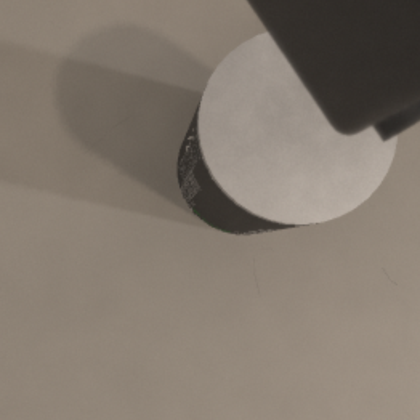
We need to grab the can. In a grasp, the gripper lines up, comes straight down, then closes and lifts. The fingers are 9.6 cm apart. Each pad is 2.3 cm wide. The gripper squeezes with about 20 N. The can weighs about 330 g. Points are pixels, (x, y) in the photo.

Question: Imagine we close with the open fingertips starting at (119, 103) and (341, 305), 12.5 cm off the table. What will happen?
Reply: The fingers miss it, and close on air.
